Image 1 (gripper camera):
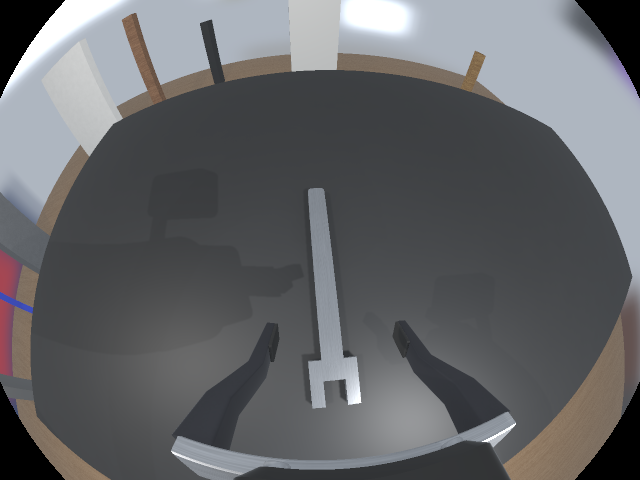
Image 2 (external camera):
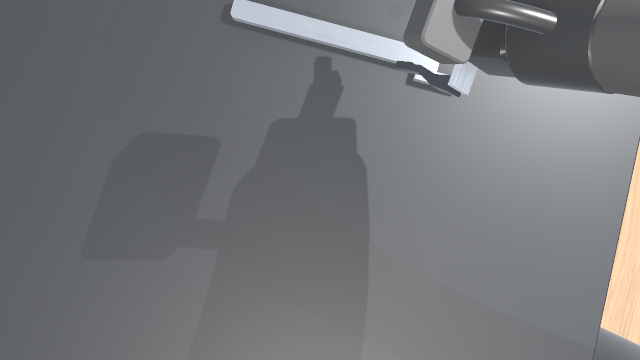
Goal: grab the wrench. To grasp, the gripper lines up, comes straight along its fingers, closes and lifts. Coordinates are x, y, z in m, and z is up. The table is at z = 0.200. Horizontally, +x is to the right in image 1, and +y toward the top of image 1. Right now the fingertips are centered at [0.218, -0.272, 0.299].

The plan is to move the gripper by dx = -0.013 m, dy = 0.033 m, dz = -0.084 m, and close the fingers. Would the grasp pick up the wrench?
No.

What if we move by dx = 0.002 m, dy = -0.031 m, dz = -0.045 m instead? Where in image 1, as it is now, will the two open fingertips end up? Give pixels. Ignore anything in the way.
[291, 380] and [375, 378]

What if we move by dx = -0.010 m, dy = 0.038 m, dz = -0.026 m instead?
[272, 272] and [359, 273]

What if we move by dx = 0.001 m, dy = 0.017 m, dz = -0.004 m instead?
[282, 298] and [389, 297]

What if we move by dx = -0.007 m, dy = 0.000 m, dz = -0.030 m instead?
[275, 333] and [365, 333]
